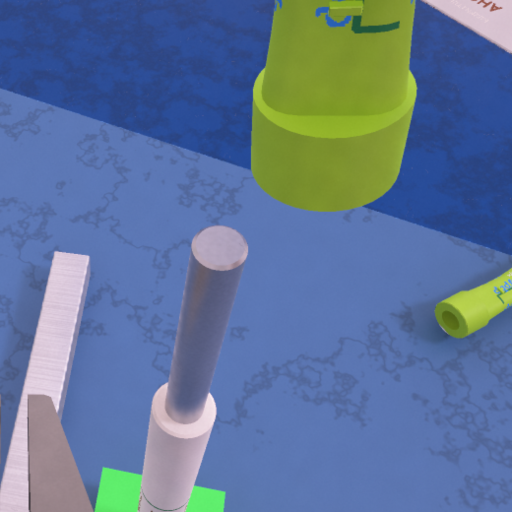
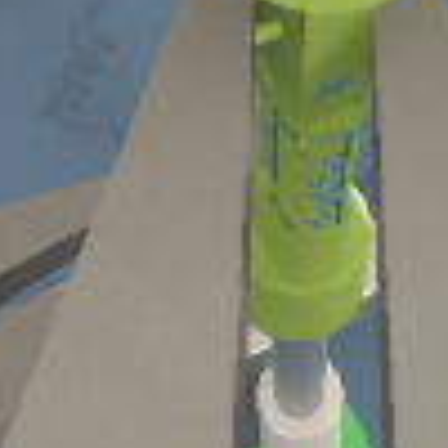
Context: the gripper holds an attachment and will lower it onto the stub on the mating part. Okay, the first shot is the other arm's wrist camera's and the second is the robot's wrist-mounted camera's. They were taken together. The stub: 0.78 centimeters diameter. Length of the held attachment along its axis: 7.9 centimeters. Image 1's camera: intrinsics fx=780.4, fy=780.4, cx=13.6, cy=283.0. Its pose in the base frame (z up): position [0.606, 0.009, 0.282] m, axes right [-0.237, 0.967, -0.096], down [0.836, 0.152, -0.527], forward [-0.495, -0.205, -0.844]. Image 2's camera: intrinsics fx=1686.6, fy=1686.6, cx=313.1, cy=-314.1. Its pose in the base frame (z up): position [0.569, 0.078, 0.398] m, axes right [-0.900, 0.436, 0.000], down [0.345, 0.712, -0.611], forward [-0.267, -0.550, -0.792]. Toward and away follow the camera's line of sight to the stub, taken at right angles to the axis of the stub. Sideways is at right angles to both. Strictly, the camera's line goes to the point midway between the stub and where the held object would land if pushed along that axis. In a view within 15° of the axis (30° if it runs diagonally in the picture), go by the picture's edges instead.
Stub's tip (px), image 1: (220, 245)
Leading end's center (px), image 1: (323, 164)
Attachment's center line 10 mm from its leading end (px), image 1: (332, 89)
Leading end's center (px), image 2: (295, 275)
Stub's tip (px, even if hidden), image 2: (296, 262)
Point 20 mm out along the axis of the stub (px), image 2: (295, 202)
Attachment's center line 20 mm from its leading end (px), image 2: (302, 175)
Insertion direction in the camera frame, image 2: [0.00, 0.61, 0.79]
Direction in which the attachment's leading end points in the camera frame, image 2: [-0.04, 0.74, 0.67]
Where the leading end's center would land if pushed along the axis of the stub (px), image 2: (297, 341)
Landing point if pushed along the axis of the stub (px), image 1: (281, 278)

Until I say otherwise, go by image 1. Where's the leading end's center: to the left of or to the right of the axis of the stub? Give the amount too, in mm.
9 mm right

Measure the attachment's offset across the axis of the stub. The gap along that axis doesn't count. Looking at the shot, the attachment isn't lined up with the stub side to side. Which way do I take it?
Left

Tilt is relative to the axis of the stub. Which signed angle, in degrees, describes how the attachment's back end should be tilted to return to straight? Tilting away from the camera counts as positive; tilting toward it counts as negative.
-5.5°

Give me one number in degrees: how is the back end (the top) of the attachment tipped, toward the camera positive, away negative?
-5.5°

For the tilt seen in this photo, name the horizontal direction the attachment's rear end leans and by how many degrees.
Left, 8.8°

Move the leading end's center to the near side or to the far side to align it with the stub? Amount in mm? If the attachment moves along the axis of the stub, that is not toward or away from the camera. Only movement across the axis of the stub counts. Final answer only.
3 mm to the far side

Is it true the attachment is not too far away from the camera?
Yes

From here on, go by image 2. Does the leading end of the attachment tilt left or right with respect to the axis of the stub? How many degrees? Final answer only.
2.8° left

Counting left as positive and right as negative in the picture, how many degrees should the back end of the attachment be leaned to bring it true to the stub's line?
2.8°
